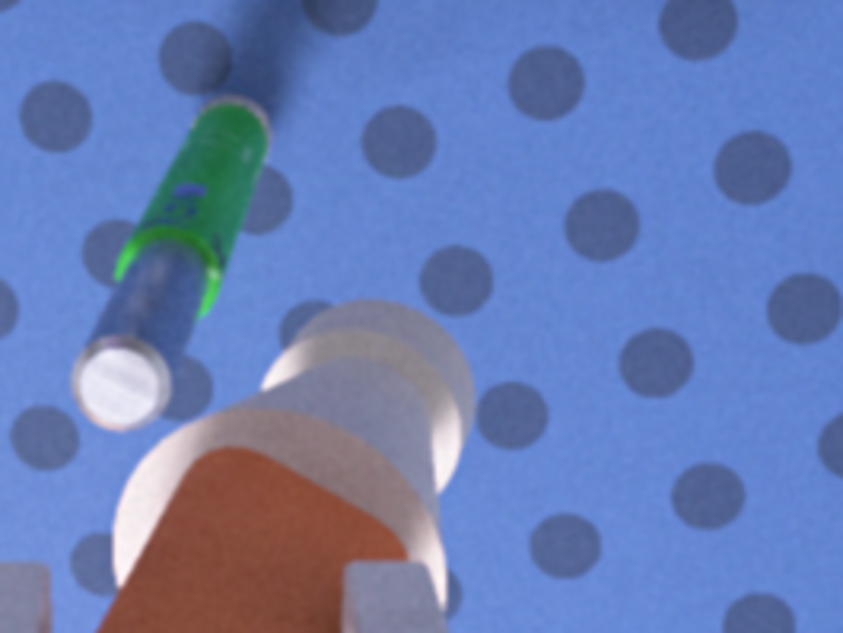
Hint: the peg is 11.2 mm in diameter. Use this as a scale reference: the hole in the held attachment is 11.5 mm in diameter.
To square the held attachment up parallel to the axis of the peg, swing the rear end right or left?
Right

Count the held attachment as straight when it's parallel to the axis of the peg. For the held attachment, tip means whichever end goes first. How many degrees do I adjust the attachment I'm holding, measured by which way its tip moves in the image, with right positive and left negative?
-10°

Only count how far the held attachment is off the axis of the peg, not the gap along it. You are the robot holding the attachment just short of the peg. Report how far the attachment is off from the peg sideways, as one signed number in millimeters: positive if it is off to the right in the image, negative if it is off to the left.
+26.9 mm

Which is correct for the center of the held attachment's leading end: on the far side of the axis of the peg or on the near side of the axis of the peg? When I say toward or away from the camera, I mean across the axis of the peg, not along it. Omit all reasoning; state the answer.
Near side

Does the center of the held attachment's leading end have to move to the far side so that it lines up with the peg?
Yes

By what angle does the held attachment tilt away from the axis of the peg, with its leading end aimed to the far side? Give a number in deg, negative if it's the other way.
-4
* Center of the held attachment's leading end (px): [377, 392]
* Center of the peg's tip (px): [119, 386]
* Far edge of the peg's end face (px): [110, 422]
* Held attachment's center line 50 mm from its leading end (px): [254, 606]
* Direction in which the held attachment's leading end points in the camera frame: [0.28, -0.29, 0.91]
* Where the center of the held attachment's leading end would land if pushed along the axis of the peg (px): [379, 354]
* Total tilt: 10 degrees
